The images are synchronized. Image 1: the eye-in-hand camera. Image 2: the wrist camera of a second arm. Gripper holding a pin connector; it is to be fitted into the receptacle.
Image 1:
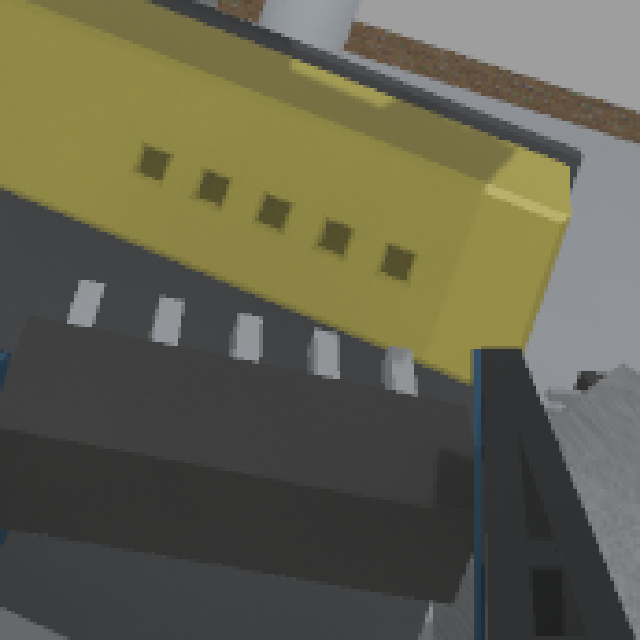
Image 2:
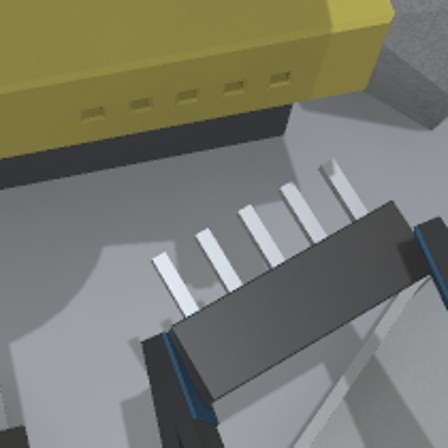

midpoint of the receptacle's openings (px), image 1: (272, 214)
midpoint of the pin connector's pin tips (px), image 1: (246, 325)
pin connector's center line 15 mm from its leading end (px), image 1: (238, 437)
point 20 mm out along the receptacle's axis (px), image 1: (222, 268)
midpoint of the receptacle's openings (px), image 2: (188, 97)
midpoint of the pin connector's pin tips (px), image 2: (243, 209)
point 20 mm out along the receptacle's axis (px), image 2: (219, 203)
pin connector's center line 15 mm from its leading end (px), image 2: (292, 289)
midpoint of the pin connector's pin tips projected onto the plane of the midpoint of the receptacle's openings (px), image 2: (211, 105)
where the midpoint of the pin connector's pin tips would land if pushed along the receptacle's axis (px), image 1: (293, 262)
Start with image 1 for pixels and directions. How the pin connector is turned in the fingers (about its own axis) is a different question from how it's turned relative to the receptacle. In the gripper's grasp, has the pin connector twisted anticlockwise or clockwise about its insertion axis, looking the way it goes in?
Clockwise
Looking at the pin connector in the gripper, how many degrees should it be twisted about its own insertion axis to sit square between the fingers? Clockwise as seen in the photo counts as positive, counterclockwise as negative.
-19°
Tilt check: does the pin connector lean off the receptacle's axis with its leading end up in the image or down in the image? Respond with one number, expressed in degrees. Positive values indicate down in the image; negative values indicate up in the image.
-16
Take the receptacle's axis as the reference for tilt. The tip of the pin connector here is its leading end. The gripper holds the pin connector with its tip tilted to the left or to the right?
The tip is tilted to the left.
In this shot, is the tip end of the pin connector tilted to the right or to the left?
It's tilted to the left.
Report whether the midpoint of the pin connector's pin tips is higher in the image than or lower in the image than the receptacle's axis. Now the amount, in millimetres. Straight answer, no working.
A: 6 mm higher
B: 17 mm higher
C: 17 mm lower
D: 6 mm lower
D
